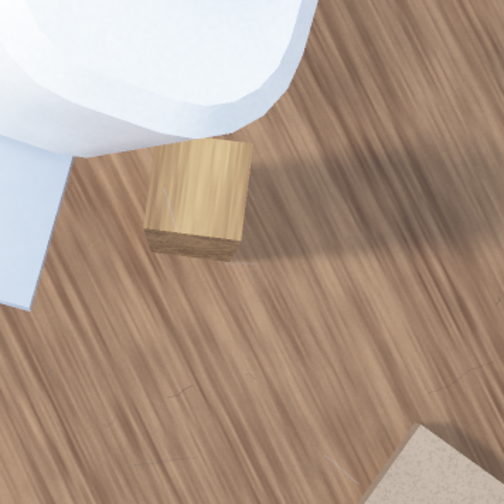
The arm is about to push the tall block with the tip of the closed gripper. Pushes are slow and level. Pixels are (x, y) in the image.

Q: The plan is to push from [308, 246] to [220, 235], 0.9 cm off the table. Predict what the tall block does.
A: It slides, and turns clockwise by about 15° (seen from above).
